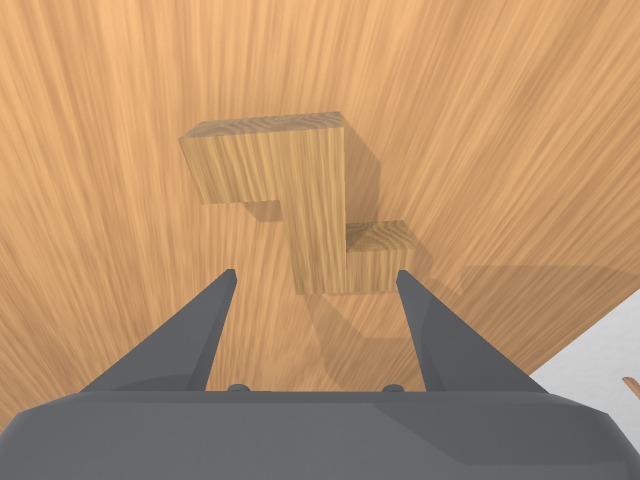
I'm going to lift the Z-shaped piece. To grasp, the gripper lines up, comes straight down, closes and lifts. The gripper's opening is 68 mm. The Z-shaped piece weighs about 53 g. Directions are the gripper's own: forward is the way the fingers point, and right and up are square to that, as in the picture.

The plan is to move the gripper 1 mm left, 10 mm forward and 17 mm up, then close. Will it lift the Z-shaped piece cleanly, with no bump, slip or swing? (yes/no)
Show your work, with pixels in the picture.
Open fingertips: (233, 227) and (397, 228)
Their height above the table: 26 mm
Way in: clear.
Between the pads: nothing. They close 2 mm short of it.
Answer: no
